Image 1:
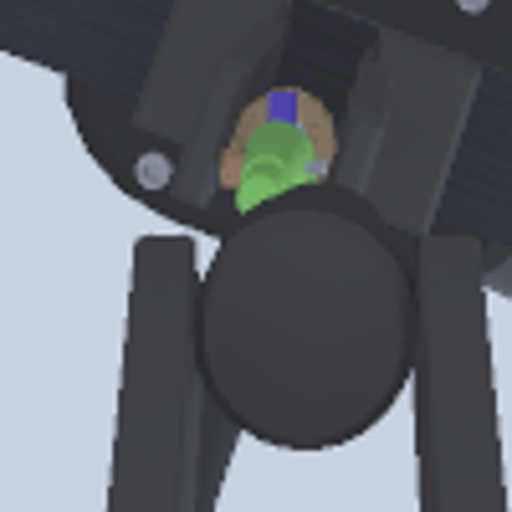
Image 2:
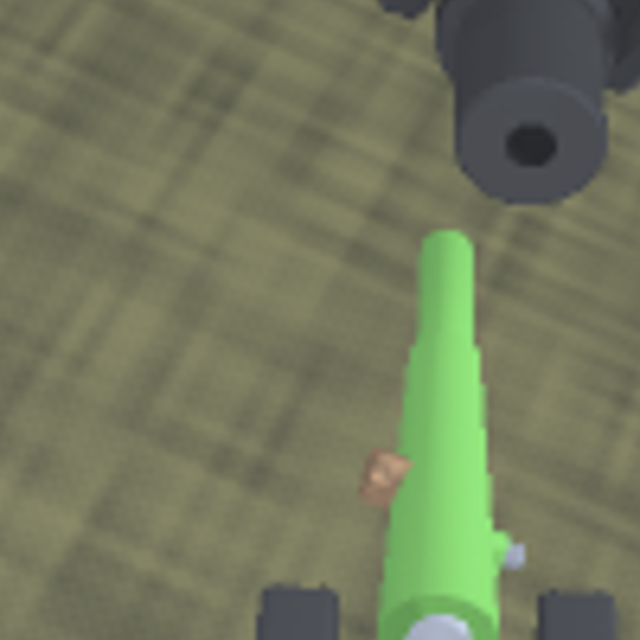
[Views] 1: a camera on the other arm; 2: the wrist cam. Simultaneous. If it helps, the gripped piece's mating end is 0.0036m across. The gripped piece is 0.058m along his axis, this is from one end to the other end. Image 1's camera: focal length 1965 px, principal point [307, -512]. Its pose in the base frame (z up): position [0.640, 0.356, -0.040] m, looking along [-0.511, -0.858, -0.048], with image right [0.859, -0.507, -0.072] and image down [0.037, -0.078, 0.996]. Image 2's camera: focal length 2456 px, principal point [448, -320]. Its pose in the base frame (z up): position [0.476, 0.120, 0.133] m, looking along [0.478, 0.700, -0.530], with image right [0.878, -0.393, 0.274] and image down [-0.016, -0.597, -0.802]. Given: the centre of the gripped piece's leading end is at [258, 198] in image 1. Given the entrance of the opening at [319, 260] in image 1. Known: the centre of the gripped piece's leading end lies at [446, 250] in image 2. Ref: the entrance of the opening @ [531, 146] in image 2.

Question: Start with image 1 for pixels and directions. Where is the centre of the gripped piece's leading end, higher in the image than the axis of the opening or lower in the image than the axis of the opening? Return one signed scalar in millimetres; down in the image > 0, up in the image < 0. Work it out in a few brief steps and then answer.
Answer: Tip at [258, 198], opening at [319, 260]
Gap along the axis ≈ 11.6 mm
Pushed straight in, it lands at [247, 222]
Its miss has a component of 37.5 px up in the image
Scale that way ≈ 13.98 px/mm
Offset = 37.5 / 13.98 = 2.7 mm
Answer: -2.7
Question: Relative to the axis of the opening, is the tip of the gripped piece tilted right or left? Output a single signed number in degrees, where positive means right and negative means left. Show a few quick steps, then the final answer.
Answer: Tip at [258, 198]
50 mm back along its center line: [283, 146]
If it were straight, that would be at [293, 124]
The difference has a component of 9.3 px left
At about 9.39 px/mm, that's 9.3 / 9.39 = 1.0 mm
Its rear end leans asin(1.0 / 50) = 1° that way, so its tip points right
Answer: 1
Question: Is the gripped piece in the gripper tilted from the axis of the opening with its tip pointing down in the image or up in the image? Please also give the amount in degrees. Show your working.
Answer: Tip at [258, 198]
50 mm back along its center line: [283, 146]
If it were straight, that would be at [293, 124]
The difference has a component of 22.0 px down in the image
At about 9.83 px/mm, that's 22.0 / 9.83 = 2.2 mm
Its rear end leans asin(2.2 / 50) = 3° that way, so its tip points up in the image
Answer: 3° up
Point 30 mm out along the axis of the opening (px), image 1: [333, 197]
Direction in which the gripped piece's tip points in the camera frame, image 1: [-0.03, -0.24, -0.97]
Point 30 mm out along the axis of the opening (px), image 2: [540, 428]
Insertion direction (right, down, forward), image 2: [0.01, -0.42, 0.91]
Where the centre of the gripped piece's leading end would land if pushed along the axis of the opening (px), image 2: [448, 151]
